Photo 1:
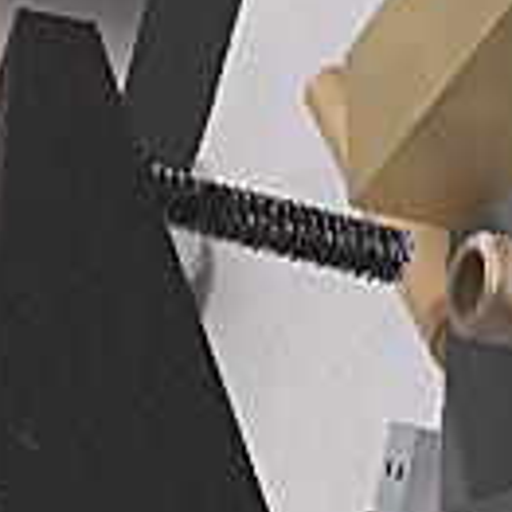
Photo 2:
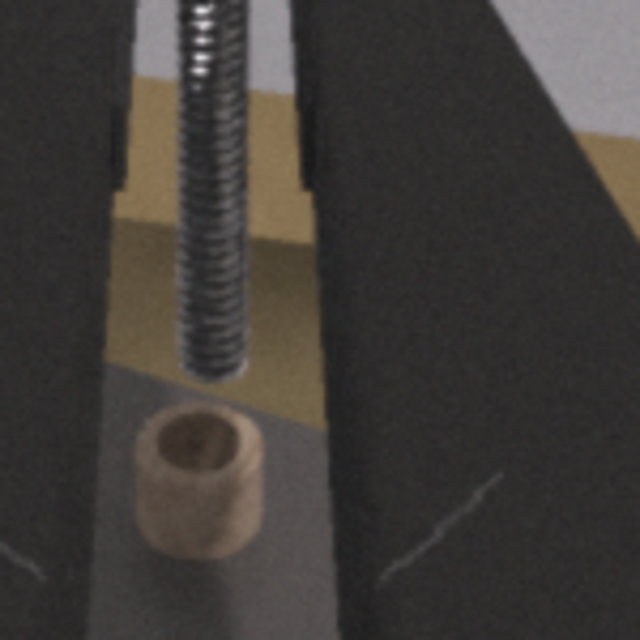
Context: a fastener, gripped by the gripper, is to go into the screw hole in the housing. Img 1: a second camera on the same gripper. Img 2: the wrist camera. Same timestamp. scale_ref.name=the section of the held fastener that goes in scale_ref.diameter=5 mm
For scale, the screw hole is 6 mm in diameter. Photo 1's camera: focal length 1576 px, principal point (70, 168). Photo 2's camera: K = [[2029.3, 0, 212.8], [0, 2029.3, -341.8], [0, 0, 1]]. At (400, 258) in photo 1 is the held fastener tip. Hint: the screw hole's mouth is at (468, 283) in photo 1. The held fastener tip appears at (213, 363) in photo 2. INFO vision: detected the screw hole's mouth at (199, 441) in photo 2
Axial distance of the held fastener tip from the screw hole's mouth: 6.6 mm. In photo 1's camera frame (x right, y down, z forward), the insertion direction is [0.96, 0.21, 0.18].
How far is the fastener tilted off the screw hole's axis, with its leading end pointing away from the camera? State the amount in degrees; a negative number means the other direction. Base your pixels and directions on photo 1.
-2
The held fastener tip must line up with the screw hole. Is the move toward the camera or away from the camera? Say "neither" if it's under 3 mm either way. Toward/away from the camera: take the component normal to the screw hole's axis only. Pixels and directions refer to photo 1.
neither
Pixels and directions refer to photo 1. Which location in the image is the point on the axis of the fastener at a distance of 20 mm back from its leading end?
(170, 199)
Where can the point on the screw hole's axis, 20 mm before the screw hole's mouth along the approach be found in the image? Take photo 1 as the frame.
(243, 234)
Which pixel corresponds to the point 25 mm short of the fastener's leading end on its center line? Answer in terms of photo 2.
(213, 39)
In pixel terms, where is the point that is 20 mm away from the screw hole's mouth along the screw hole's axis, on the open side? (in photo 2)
(198, 201)
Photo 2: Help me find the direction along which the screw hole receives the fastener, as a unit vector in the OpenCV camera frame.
[0.00, 0.94, 0.35]
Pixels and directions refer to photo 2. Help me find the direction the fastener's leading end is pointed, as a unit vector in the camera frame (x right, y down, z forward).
[0.00, 0.95, 0.30]
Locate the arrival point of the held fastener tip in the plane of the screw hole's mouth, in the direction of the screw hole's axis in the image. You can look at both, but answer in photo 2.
(212, 440)
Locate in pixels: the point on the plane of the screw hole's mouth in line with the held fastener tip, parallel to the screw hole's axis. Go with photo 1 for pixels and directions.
(473, 274)
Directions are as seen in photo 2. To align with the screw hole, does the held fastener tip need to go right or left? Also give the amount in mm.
left, 1 mm
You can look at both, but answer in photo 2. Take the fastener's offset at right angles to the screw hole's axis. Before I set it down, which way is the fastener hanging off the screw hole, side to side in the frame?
Right
